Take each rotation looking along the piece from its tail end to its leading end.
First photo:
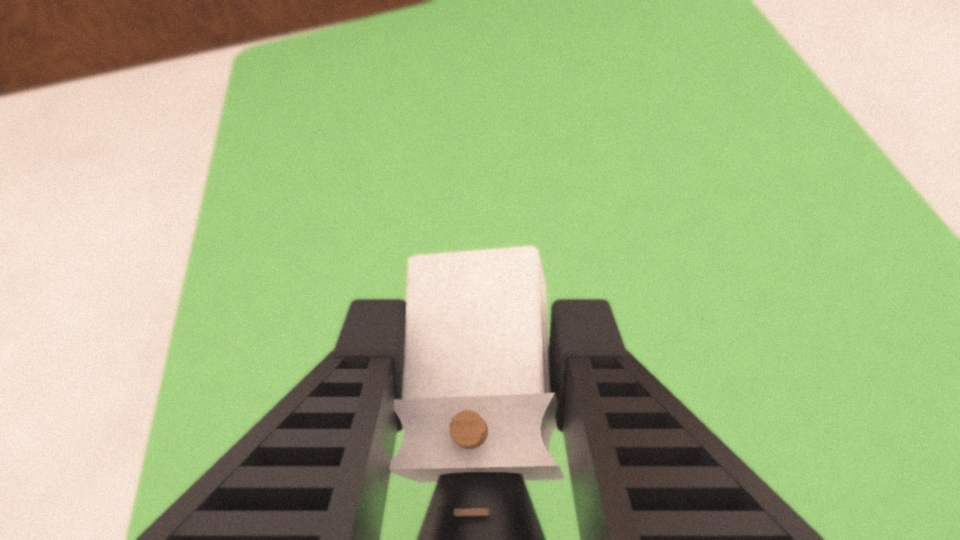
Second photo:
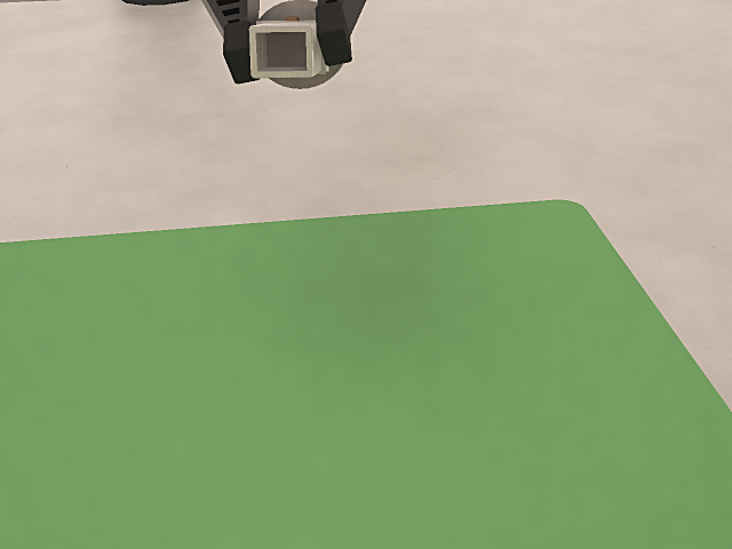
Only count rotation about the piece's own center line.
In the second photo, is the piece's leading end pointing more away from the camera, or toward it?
toward

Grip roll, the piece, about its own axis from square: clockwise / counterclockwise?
counterclockwise
